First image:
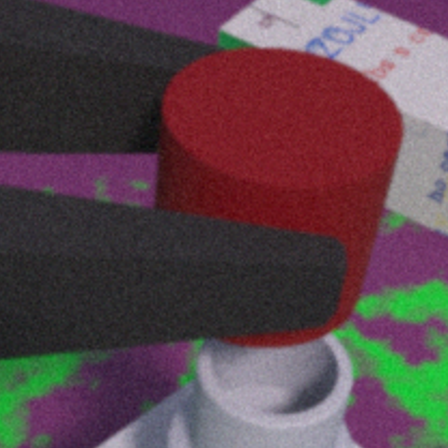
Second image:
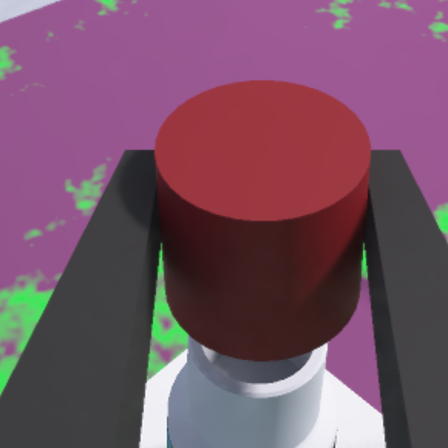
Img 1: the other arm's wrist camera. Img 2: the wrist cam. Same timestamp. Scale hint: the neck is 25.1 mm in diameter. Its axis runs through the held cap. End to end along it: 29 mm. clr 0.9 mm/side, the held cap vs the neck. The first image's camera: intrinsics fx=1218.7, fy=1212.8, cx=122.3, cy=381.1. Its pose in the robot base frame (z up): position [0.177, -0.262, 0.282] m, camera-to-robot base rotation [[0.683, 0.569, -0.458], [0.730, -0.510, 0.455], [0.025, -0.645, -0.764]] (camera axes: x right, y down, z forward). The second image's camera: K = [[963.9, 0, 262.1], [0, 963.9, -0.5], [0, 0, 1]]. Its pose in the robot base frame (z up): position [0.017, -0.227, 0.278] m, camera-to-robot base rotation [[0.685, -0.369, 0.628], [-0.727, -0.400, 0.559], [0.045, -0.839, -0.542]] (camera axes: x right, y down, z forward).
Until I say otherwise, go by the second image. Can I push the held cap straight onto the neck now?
Not yet. Swing the held cap's rear end 3° right, pivoting on its bottom. Move the held cap 5.5 mm to the far side. Then slide it straight on.
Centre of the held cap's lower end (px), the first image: (254, 273)
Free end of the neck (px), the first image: (274, 365)
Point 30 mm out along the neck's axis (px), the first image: (300, 227)
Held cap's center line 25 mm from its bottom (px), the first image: (279, 134)
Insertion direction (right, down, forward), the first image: [-0.03, 0.65, 0.76]
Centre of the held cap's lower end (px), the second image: (262, 280)
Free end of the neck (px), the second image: (257, 333)
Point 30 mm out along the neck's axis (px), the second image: (265, 212)
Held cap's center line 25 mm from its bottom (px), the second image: (262, 162)
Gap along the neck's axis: 20.1 mm
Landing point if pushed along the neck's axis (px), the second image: (257, 359)
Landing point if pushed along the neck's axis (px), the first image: (240, 362)
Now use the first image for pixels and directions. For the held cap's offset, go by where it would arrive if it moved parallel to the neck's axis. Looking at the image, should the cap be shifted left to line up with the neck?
No
